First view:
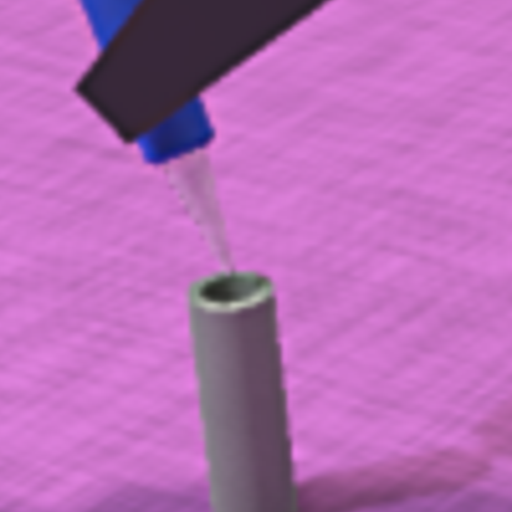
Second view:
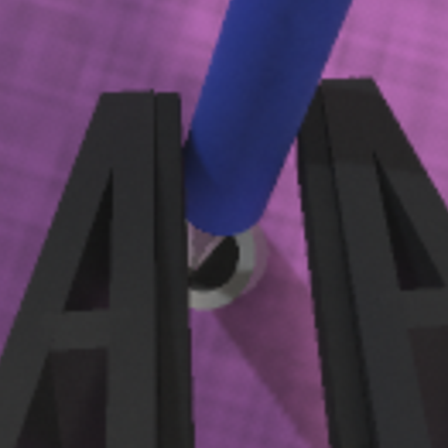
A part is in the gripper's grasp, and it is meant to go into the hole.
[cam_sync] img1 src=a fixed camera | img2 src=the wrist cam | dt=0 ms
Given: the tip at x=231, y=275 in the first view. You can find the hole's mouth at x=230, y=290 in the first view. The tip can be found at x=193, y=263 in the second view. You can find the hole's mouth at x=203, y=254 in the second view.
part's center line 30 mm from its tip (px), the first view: x=138, y=43
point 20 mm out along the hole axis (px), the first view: x=212, y=140
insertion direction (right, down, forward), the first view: [0.06, 0.88, 0.47]
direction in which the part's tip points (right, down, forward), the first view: [0.37, 0.93, 0.10]
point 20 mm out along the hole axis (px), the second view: x=186, y=256
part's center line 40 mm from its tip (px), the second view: x=267, y=63
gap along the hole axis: 2.5 mm
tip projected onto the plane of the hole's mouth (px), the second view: x=195, y=262
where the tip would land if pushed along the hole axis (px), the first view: x=233, y=293
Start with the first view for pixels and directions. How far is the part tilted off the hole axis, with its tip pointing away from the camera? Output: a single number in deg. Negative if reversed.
-24
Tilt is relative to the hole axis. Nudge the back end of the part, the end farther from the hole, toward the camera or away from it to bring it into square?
Toward the camera
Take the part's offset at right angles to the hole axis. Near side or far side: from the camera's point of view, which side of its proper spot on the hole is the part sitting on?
Near side
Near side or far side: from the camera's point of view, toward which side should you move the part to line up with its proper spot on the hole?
Far side
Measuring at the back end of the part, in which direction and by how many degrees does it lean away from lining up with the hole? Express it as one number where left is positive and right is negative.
+15°
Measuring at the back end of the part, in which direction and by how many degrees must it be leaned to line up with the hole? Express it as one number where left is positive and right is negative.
-15°
